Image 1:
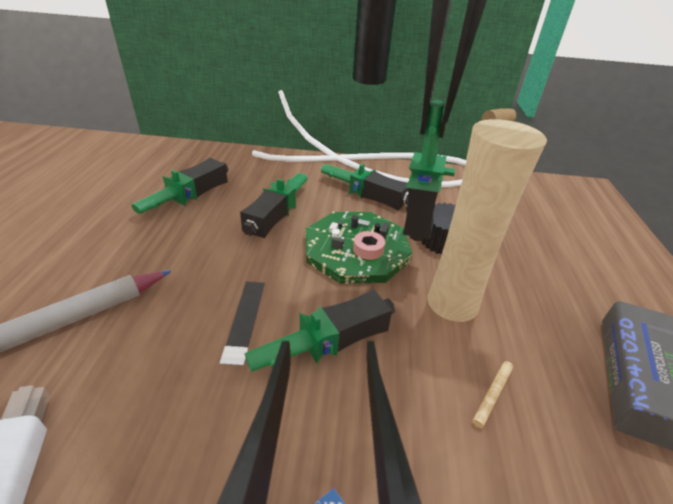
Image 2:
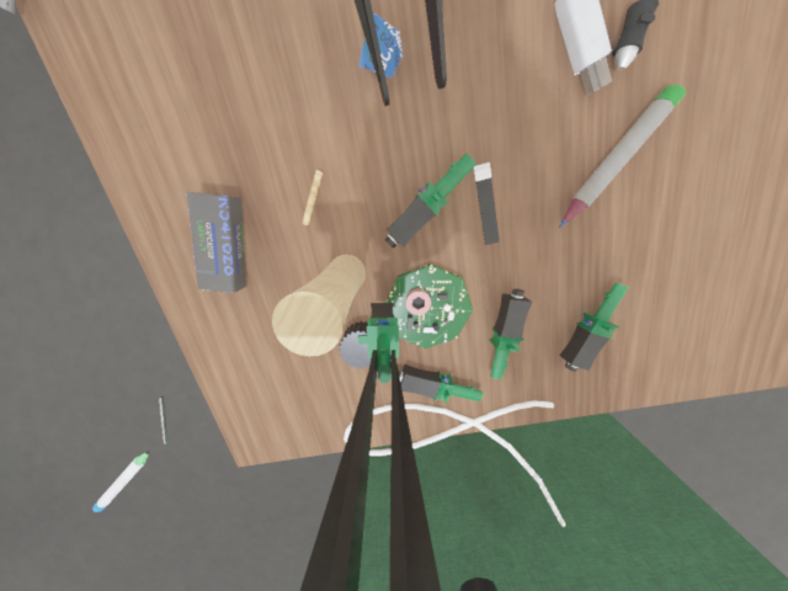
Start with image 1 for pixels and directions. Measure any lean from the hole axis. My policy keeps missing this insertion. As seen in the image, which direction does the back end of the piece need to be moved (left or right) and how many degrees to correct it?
Right, 3 degrees
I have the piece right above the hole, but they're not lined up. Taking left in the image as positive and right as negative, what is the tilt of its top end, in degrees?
3°
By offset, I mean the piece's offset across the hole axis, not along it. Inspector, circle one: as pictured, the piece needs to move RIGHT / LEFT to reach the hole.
Left
